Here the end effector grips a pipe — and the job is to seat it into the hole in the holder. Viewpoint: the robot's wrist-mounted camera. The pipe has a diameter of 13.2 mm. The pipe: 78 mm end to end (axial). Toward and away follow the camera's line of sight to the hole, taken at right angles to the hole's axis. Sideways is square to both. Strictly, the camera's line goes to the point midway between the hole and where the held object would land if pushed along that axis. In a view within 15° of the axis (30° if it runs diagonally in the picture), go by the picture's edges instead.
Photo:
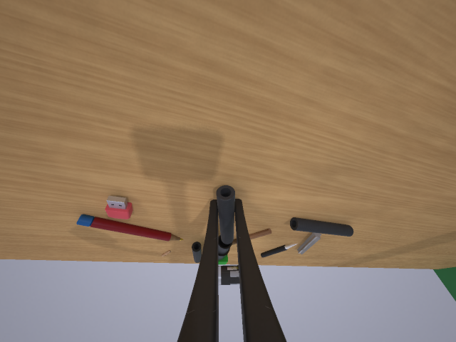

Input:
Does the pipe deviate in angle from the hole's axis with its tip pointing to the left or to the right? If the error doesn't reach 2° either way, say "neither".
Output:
Right

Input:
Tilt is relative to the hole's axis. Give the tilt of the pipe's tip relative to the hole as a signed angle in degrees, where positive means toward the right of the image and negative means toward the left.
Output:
+12.3°

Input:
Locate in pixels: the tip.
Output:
(227, 237)

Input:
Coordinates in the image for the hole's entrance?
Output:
(225, 240)

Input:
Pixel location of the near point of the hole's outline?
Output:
(221, 246)

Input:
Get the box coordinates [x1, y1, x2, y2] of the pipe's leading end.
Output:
[221, 231, 233, 244]

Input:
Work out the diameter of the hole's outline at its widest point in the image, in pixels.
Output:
13

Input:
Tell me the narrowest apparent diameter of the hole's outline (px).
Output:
12

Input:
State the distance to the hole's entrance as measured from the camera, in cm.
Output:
19.5 cm

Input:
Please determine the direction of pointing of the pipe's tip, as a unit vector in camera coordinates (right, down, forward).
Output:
[0.01, 0.69, 0.72]

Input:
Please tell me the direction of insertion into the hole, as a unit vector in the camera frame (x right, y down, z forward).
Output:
[-0.19, 0.62, 0.76]

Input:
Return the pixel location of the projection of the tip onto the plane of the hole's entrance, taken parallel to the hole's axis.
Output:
(225, 241)
